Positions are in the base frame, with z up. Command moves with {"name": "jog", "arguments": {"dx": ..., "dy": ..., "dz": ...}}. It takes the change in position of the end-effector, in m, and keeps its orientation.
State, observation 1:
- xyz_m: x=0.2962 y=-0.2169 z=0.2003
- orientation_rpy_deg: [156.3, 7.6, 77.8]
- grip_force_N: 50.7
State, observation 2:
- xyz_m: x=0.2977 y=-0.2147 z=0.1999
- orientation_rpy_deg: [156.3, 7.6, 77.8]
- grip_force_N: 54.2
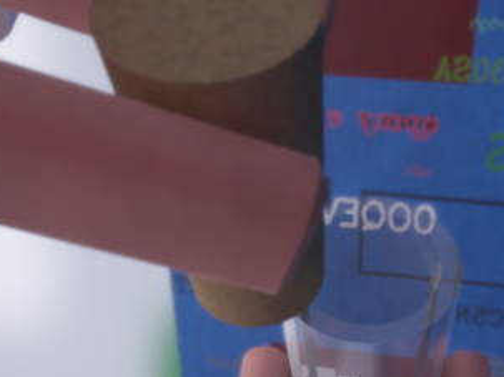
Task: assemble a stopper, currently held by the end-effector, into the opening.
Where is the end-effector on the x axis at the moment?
0.2977
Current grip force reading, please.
54.2 N
